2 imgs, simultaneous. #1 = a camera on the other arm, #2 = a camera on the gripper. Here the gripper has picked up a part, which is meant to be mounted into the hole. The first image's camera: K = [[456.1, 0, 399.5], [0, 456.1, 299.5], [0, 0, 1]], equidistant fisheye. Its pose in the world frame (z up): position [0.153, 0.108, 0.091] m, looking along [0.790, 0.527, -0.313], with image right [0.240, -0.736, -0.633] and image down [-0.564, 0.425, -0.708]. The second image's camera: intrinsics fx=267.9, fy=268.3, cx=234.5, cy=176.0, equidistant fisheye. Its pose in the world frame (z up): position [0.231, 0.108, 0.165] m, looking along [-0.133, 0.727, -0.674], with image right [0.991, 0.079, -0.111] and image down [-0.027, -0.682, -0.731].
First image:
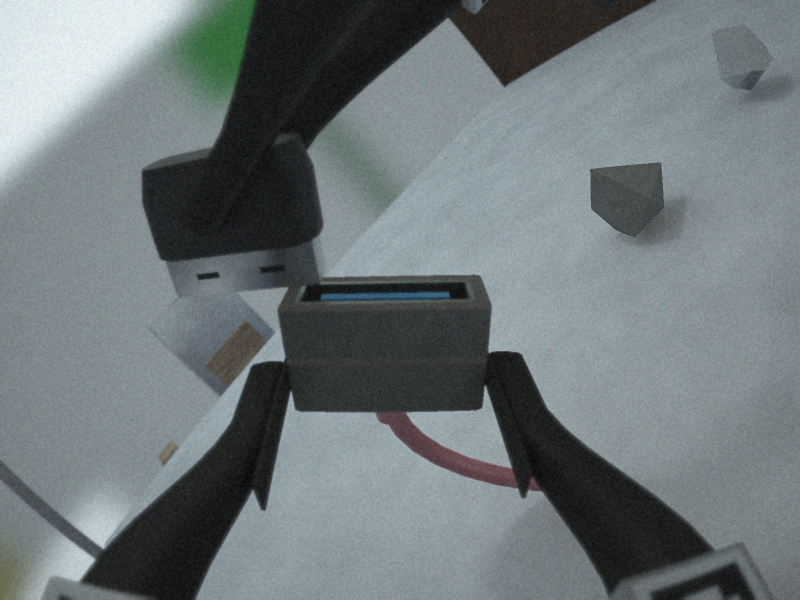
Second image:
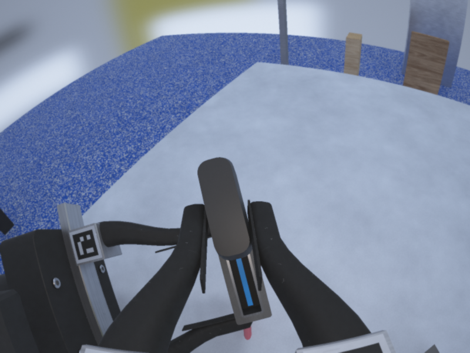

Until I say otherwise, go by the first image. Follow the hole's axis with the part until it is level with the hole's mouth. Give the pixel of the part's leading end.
[251, 290]
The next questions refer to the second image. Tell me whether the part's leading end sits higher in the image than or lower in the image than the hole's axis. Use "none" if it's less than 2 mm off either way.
higher
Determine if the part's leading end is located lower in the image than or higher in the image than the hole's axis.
higher
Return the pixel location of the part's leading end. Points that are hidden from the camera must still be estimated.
[231, 213]
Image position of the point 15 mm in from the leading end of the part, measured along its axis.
[227, 209]
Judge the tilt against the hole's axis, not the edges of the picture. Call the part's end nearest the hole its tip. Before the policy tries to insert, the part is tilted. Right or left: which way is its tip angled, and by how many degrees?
Right, 6 degrees
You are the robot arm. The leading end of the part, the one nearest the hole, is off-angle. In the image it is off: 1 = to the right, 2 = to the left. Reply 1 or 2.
1
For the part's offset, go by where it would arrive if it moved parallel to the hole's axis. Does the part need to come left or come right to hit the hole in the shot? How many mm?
Right, 4.8 mm
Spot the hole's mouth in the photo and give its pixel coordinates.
[243, 278]
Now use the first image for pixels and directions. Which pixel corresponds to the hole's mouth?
[384, 291]
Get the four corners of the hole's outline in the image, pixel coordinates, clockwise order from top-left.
[307, 284], [464, 282], [470, 299], [299, 302]
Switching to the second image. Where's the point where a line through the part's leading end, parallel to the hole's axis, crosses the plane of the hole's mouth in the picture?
[231, 213]
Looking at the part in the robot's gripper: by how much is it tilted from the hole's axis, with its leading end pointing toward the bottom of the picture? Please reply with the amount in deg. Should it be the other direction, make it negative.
3
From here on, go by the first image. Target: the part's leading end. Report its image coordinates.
[249, 283]
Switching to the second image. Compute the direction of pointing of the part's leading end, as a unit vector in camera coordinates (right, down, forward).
[0.08, 0.22, 0.97]
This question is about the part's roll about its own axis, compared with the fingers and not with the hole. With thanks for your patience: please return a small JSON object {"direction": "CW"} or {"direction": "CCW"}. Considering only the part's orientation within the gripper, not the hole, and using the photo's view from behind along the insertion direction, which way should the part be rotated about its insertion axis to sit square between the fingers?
{"direction": "CW"}
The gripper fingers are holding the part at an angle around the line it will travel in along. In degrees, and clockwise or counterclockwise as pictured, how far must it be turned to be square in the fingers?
11 degrees, clockwise
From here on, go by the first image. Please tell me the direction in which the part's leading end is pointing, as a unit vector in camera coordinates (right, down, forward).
[0.10, 0.85, 0.51]
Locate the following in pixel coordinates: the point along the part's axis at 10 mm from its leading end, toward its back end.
[237, 236]
